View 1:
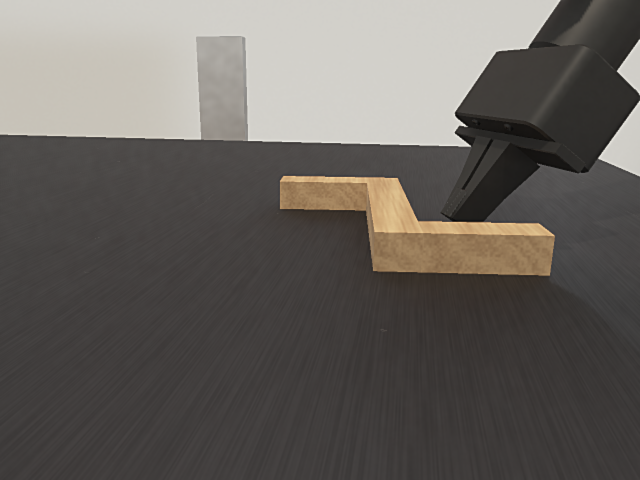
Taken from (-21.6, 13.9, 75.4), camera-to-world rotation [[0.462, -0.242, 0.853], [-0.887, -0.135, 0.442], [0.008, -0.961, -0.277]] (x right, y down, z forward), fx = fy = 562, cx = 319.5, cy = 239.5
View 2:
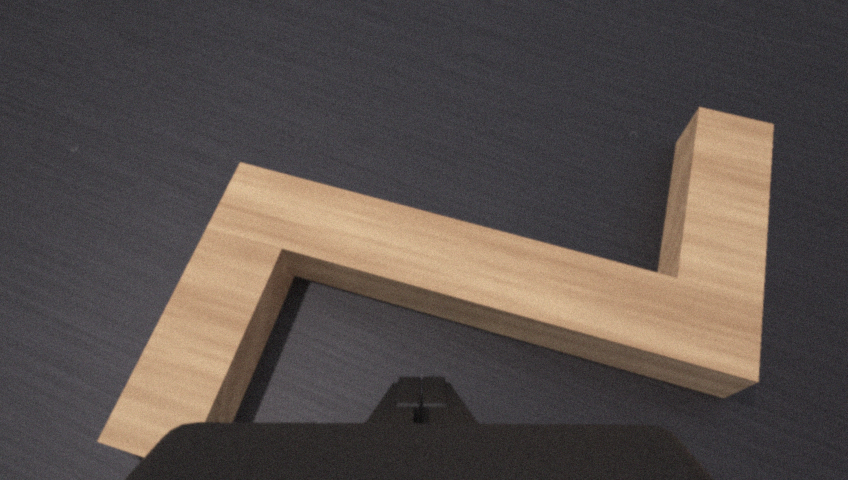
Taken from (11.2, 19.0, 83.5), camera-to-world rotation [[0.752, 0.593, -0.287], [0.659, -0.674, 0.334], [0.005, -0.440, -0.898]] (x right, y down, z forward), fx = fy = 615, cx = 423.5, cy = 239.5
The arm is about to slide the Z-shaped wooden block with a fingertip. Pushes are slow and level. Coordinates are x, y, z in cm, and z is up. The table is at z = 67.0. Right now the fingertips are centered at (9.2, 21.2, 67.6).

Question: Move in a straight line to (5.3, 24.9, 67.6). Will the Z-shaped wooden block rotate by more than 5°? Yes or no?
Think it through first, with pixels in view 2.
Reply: The push goes from (421, 411) to (403, 224).
In view 2, it goes mostly up.
The center of mass is at (474, 276). Projected to the push's height, it's at (474, 281).
The push's line passes left of the center of mass.
Pushing up, left of the center of mass, turns it clockwise.
Answer: Yes

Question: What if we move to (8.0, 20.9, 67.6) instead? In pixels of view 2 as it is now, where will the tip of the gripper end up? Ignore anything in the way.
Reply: (377, 391)

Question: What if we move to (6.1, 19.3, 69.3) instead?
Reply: (263, 371)

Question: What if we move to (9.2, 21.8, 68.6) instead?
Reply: (437, 385)
